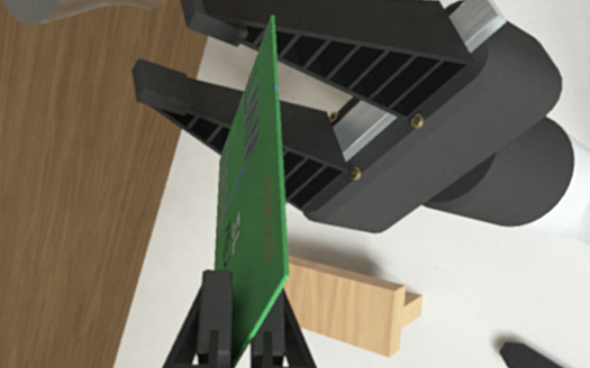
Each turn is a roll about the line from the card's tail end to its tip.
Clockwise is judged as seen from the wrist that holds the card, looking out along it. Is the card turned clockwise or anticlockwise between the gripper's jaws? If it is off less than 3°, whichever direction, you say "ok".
clockwise

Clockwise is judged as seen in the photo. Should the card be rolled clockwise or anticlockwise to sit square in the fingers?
anticlockwise

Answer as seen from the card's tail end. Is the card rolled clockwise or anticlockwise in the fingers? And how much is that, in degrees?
clockwise, 16°

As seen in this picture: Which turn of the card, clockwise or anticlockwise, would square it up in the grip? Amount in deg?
anticlockwise, 16°
